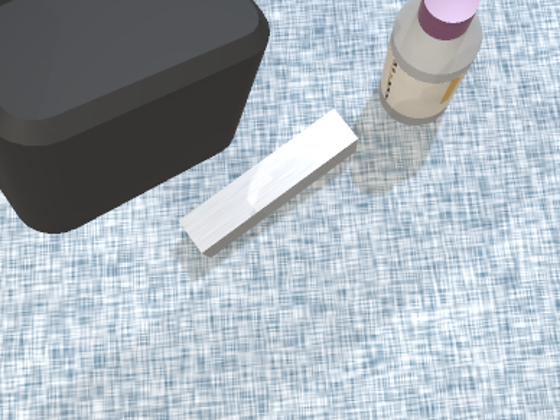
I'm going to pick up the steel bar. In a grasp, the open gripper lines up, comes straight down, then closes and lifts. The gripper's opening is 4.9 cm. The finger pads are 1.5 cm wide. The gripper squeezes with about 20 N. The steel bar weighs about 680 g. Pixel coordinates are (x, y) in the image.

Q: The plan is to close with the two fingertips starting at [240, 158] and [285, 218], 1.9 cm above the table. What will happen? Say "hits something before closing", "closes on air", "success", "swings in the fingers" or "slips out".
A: success
